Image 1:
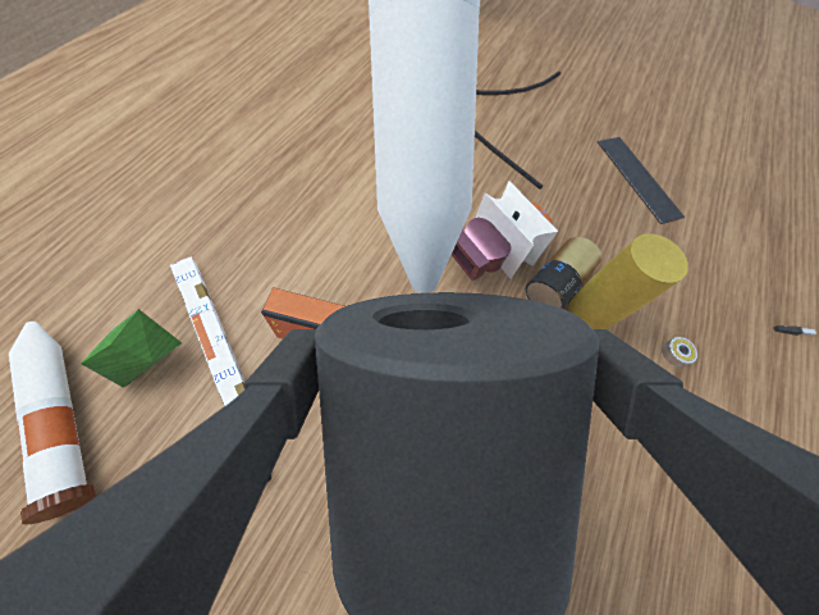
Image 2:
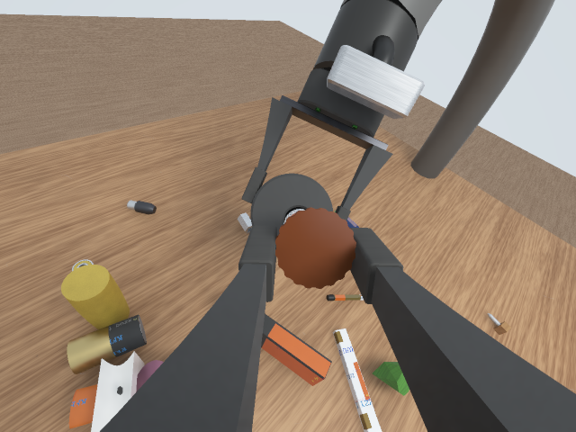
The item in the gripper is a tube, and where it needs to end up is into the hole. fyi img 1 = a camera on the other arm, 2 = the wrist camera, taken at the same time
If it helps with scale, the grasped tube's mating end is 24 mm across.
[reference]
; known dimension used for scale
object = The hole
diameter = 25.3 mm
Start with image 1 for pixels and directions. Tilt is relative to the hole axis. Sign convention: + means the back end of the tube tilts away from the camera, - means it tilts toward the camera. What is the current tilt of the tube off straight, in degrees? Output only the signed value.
-5
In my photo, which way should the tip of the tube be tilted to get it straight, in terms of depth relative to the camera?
Toward the camera
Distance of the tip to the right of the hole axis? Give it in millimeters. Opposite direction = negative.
0.2
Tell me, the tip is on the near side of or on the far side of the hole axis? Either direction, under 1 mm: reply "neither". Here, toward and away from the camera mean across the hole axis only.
neither
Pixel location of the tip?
(424, 289)
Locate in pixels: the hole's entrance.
(423, 314)
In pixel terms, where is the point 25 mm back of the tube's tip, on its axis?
(424, 194)
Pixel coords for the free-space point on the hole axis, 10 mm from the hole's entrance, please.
(423, 279)
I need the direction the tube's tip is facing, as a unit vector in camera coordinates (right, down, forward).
[0.01, 0.95, 0.32]
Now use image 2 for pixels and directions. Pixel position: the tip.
(298, 222)
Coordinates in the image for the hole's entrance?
(298, 221)
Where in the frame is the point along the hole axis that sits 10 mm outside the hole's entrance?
(298, 223)
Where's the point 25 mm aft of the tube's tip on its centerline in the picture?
(299, 225)
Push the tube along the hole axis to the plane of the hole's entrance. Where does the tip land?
(298, 221)
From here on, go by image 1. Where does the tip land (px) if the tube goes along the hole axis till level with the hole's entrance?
(424, 315)
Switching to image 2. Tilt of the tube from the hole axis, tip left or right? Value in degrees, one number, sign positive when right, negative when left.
-2
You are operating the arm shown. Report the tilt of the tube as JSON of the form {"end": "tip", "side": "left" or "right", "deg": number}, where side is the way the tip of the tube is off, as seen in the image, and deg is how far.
{"end": "tip", "side": "left", "deg": 2}
